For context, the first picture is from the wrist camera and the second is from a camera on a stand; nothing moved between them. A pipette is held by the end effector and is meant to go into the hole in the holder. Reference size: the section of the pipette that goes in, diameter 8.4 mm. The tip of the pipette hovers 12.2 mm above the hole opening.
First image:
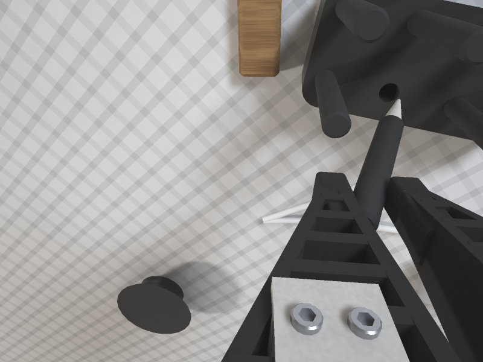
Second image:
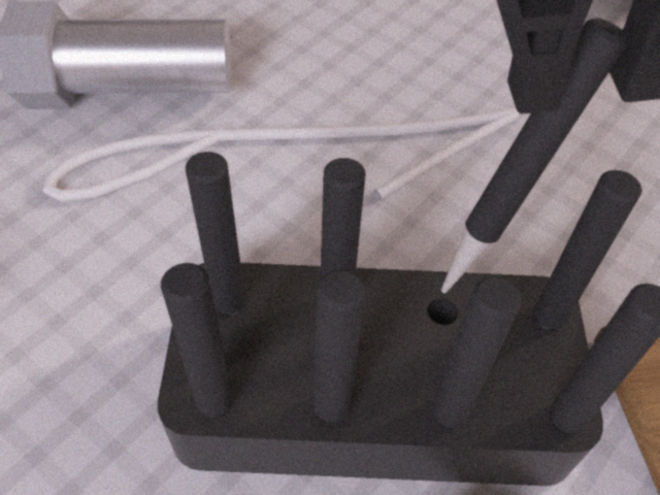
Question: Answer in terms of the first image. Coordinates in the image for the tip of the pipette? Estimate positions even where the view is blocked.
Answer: [398, 100]
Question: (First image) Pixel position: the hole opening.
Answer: [389, 92]
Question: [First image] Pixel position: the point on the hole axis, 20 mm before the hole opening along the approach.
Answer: [399, 106]
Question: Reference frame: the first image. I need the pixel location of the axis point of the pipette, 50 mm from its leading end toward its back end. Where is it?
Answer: [380, 159]
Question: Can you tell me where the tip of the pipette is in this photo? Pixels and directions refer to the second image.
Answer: [443, 290]
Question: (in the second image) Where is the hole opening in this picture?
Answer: [442, 311]
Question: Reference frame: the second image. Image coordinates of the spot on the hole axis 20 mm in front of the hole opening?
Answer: [453, 275]
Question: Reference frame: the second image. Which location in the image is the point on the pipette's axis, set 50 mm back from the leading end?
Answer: [529, 155]
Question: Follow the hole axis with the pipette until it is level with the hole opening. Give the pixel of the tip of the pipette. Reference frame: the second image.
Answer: [437, 312]
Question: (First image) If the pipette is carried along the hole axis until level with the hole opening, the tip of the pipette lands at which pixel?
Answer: [392, 92]
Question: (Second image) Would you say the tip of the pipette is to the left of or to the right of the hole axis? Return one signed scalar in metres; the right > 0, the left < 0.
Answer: -0.0014
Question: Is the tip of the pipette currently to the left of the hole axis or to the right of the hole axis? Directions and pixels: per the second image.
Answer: Left
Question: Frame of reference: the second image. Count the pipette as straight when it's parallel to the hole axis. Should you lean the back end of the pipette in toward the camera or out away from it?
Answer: toward
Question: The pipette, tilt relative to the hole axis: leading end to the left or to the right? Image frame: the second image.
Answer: Left
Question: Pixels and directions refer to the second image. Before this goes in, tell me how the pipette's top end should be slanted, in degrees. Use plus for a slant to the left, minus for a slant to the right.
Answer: +12°
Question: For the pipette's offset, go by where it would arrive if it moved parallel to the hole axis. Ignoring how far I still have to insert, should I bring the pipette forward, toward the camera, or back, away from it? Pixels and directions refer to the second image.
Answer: I should bring it back.
